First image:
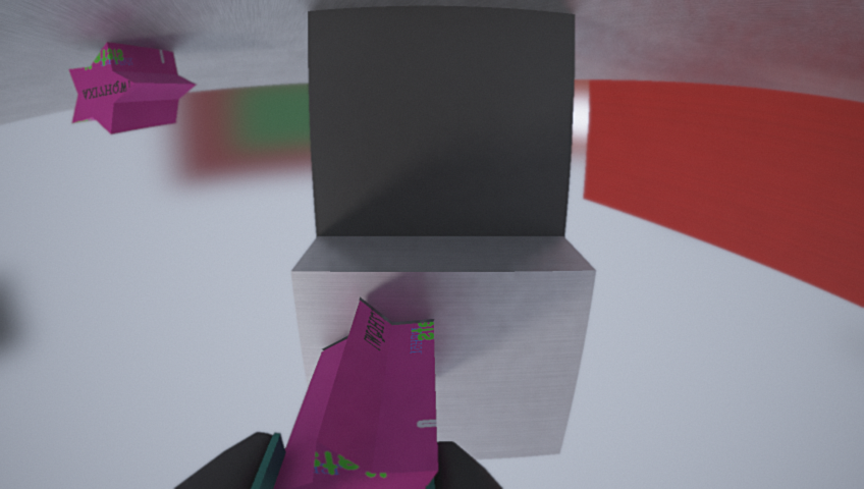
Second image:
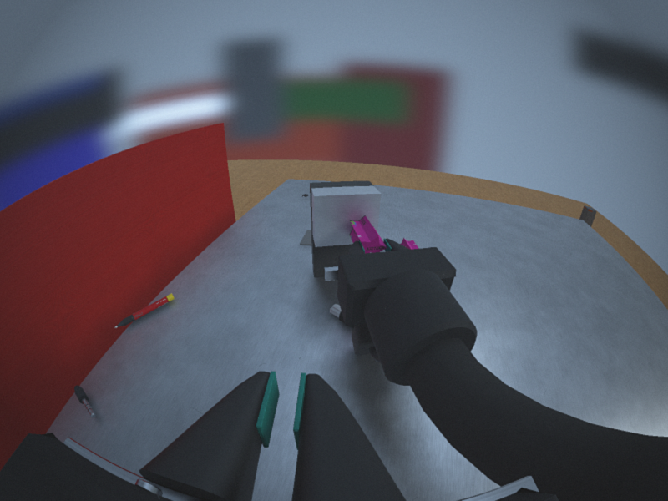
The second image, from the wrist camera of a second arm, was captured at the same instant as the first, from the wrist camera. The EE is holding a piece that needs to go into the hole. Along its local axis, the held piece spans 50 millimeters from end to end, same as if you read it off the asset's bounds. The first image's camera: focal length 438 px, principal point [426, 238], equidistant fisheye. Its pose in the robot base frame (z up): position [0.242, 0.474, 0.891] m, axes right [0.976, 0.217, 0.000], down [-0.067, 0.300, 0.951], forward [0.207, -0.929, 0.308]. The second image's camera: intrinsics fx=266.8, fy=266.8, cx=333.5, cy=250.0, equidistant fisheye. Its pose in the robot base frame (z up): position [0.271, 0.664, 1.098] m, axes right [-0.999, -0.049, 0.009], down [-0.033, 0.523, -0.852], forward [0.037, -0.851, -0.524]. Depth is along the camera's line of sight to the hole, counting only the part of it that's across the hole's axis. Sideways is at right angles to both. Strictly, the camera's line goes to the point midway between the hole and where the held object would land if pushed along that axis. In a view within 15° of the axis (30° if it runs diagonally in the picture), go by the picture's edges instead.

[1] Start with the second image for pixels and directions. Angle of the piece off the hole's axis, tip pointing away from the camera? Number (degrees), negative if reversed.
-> -0.1
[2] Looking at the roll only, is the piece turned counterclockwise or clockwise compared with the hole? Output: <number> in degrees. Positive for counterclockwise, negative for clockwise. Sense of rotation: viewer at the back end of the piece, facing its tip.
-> 0.0
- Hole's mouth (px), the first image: [383, 350]
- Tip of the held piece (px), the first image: [382, 353]
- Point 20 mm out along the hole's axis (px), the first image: [375, 397]
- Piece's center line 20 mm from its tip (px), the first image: [375, 401]
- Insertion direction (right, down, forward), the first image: [0.00, -0.31, 0.95]
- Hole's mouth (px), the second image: [360, 227]
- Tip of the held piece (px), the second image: [360, 227]
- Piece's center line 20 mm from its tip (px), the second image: [365, 235]
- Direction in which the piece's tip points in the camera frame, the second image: [-0.17, -0.52, 0.84]
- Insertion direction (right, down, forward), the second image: [-0.17, -0.52, 0.84]
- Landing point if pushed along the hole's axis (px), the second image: [360, 227]
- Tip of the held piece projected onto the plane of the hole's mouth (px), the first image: [383, 350]
